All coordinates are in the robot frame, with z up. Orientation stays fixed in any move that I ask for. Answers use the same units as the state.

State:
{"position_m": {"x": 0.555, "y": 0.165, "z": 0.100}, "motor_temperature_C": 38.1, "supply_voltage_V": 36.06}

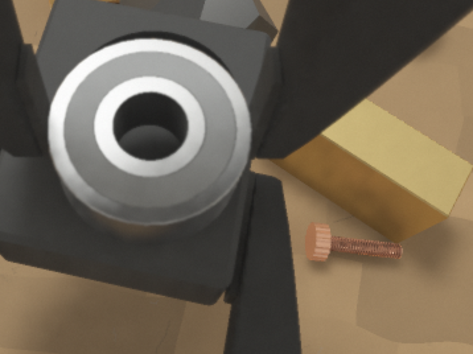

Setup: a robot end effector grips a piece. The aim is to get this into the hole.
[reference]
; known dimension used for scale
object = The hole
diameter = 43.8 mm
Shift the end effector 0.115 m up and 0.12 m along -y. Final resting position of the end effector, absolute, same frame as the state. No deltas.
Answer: {"x": 0.555, "y": 0.045, "z": 0.215}
